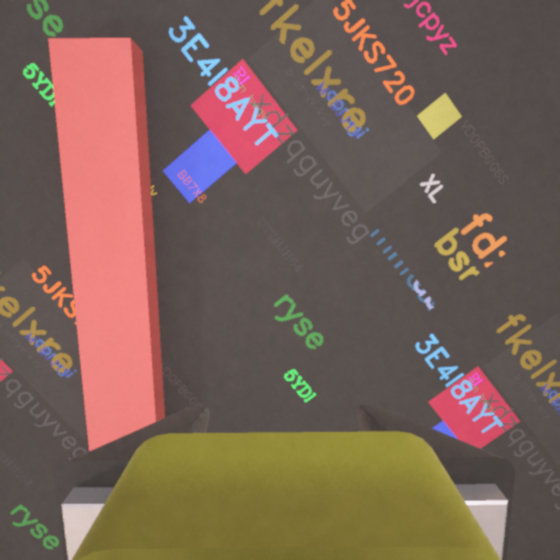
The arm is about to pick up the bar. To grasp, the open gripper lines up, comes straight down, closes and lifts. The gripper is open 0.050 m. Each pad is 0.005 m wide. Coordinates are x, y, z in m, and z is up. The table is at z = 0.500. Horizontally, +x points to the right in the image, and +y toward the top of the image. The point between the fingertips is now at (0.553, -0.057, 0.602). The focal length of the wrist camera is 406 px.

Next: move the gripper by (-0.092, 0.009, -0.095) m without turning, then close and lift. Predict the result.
It's held firmly, and lifts cleanly.

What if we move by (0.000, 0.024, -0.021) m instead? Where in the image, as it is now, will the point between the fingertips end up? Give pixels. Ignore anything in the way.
(283, 326)

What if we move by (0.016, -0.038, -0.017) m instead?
(322, 480)

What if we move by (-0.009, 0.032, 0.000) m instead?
(255, 322)

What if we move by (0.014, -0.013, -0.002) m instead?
(323, 443)
